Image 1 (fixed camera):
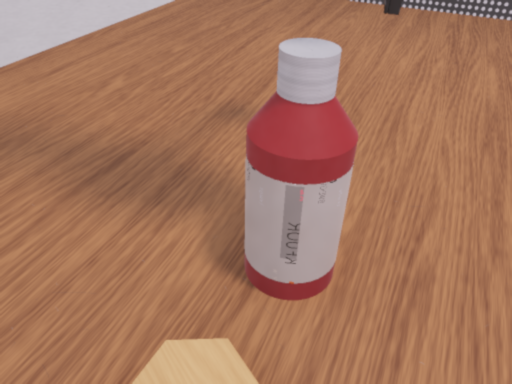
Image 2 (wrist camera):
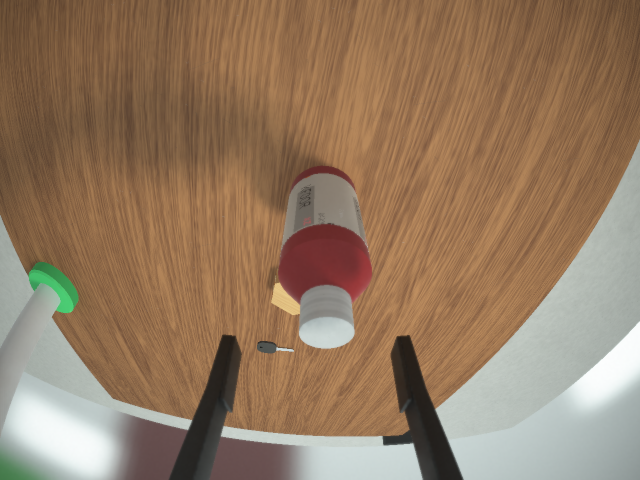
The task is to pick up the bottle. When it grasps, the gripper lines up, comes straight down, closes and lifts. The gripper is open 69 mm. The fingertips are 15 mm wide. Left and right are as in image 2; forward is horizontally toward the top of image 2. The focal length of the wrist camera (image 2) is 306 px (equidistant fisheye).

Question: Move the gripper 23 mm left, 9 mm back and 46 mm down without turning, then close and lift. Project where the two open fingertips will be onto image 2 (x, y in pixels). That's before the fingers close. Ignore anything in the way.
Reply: [217, 285] and [336, 288]

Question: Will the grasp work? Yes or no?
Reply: No
